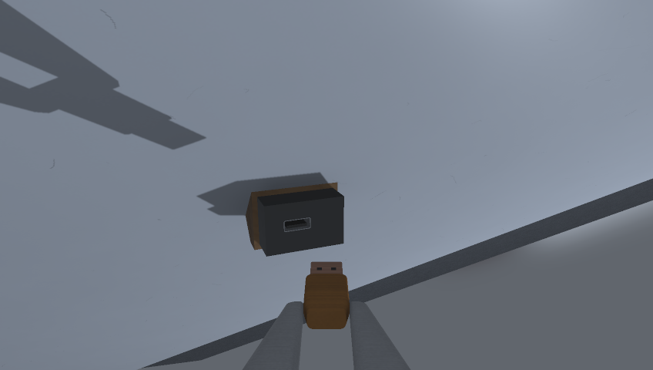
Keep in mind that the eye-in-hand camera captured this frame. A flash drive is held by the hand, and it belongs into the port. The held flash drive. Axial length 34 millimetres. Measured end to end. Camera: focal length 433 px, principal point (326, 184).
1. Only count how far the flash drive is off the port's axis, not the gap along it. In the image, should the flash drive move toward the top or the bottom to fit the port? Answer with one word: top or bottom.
top
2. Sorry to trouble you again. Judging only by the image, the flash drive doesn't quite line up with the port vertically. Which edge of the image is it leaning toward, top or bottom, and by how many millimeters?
Bottom, 3.3 mm
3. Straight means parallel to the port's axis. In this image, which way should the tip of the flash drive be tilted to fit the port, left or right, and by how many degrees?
Left, 21 degrees
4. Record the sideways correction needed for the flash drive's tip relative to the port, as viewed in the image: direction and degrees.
Left, 21°
